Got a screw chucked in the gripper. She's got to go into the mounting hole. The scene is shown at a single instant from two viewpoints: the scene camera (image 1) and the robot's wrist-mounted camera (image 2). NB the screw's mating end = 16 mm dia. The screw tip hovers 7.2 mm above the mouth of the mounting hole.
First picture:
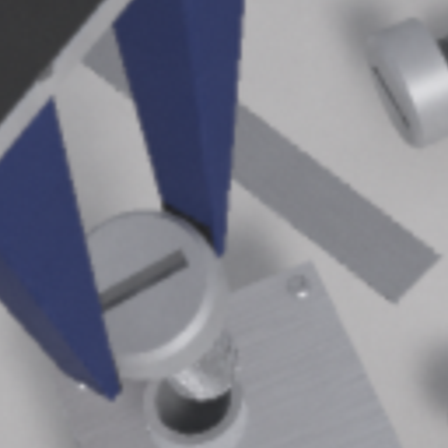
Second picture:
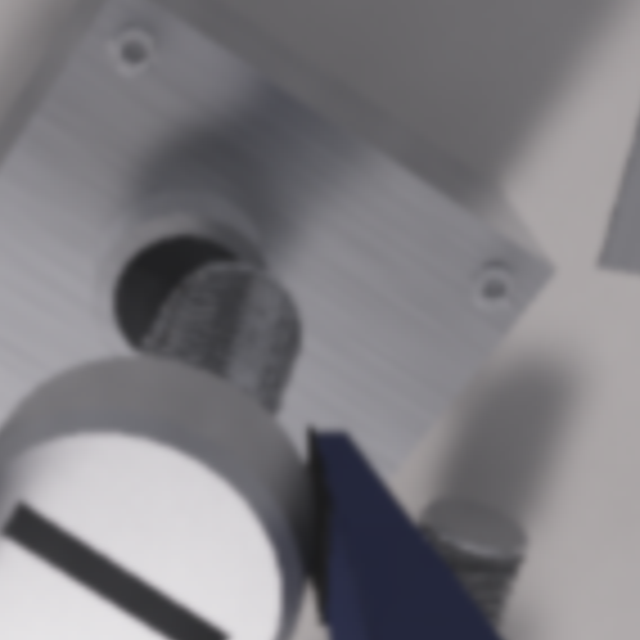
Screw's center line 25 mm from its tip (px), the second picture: (192, 417)
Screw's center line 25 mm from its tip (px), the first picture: (177, 332)
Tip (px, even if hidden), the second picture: (234, 326)
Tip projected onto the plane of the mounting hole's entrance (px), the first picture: (208, 379)
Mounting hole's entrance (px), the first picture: (192, 399)
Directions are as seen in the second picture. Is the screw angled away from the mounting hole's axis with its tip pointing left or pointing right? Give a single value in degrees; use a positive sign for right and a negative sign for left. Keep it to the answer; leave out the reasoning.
13
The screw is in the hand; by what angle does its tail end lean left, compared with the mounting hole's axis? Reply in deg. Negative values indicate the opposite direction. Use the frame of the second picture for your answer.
13
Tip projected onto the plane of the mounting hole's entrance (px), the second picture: (230, 304)
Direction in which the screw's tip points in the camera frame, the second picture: [0.24, -0.43, 0.87]
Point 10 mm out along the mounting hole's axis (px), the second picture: (185, 333)
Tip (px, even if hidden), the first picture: (204, 364)
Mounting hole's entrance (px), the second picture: (183, 302)
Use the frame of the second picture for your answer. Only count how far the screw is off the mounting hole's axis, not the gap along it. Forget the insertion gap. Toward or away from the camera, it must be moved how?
Toward the camera
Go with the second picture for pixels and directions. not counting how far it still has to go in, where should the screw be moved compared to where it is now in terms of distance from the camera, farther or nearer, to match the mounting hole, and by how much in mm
nearer, 0.9 mm
